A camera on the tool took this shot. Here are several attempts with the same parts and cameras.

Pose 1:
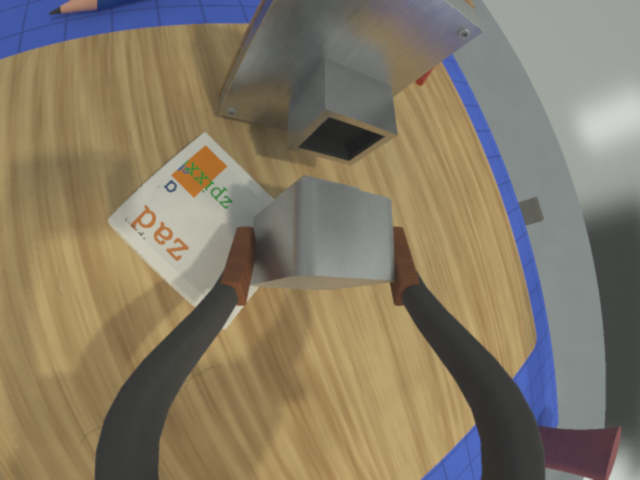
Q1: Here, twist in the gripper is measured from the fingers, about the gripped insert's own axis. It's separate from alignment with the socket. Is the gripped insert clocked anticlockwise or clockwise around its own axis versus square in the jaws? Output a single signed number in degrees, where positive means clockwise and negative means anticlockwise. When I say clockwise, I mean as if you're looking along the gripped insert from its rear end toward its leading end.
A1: 29.2
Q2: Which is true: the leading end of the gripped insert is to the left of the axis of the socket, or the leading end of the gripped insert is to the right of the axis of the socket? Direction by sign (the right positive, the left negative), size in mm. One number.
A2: -8.8
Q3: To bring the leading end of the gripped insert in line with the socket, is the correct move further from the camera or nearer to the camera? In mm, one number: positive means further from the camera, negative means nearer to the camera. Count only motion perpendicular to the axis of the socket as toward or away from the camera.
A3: 1.0
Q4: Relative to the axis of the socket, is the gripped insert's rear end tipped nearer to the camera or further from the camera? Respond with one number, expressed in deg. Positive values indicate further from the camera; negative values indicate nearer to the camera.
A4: 0.1
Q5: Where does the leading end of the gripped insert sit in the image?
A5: [316, 191]
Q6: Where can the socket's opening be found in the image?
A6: [340, 141]
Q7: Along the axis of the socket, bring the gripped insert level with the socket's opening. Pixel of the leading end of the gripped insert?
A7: [317, 140]

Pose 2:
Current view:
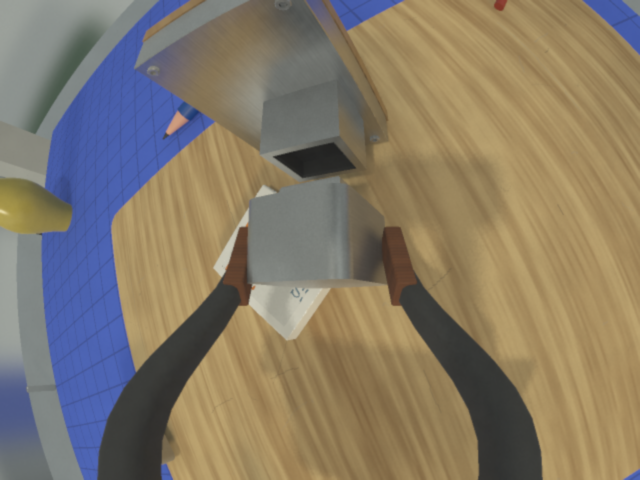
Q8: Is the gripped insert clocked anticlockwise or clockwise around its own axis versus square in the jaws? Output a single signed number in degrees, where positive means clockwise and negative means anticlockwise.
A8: -26.0
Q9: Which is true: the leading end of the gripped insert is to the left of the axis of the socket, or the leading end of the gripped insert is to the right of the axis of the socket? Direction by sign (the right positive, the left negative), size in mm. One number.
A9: 2.2
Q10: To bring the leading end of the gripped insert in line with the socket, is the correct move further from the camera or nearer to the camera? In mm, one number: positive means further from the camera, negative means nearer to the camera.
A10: 5.0
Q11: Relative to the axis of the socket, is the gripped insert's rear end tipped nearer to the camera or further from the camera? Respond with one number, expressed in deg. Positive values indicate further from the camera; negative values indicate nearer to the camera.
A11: 0.0
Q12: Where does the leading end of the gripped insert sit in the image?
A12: [322, 191]
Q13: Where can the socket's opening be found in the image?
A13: [316, 162]
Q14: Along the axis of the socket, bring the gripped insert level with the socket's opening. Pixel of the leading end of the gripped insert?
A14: [322, 156]

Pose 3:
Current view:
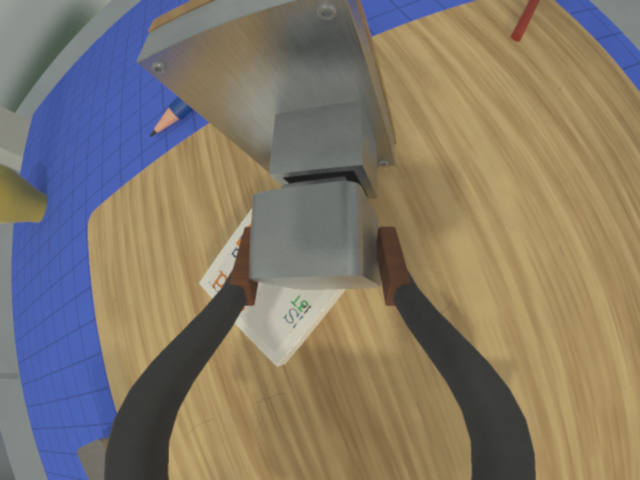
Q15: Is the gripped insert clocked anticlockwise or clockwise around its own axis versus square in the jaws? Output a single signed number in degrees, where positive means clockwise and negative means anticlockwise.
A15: -17.9
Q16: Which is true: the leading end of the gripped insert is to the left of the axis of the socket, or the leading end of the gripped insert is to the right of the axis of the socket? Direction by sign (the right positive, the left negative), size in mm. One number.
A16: -1.8
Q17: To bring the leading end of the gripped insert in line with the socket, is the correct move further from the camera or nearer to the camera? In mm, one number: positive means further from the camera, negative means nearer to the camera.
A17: -0.6
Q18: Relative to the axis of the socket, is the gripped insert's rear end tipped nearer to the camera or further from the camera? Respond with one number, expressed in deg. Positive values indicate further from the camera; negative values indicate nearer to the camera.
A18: -1.1
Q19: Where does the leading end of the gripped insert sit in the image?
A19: [322, 191]
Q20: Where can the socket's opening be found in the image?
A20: [327, 187]
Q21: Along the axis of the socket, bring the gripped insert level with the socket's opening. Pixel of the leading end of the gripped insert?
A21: [322, 187]
